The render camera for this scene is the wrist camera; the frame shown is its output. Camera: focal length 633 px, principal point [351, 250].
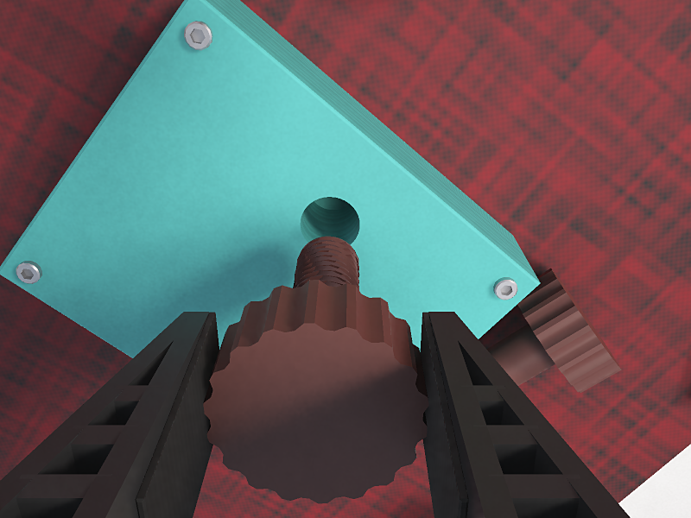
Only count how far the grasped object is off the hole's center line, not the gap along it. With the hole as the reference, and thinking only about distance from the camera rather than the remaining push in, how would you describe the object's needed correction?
Closer to the camera
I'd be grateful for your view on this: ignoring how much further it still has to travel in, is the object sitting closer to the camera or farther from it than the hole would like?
farther
